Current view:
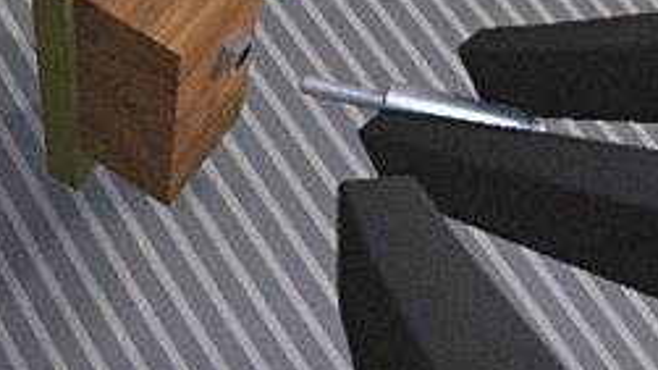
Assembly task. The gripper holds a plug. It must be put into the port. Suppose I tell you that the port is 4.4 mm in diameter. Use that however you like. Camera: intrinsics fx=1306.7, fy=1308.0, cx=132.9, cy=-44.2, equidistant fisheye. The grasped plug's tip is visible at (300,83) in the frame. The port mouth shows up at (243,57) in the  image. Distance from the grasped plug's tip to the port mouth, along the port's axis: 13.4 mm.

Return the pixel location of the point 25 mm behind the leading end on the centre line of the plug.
(417,110)
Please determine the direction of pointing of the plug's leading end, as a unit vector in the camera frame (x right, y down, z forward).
[-0.96, -0.22, 0.18]
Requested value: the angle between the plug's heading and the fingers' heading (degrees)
55°
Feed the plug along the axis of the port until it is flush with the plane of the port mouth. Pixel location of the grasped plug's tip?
(246,51)
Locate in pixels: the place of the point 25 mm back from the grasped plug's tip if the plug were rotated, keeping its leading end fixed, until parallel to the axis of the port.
(403,144)
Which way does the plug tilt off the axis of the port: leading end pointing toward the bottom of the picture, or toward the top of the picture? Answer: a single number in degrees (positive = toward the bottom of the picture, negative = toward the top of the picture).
+17
